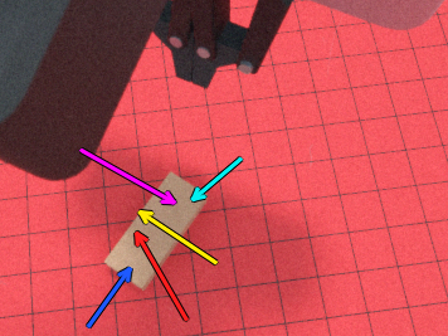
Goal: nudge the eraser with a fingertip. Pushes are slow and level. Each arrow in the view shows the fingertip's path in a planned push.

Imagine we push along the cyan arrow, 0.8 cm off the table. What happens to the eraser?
It slides along with almost no turn.
